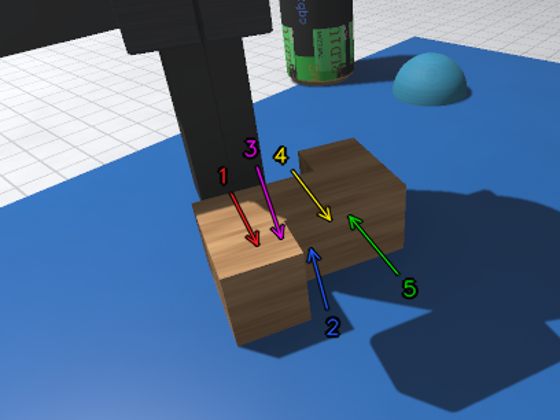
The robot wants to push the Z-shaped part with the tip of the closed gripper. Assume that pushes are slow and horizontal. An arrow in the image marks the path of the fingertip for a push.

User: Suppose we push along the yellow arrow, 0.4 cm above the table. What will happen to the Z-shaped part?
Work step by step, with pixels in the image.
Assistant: The push goes from (292, 170) to (329, 219).
In the image, it goes mostly down.
The center of mass is at (303, 227). Projected to the push's height, it's at (306, 249).
The push's line passes right of the center of mass.
Pushing down, right of the center of mass, turns it clockwise.
Answer: It slides, and turns clockwise by about 15° (seen from above).
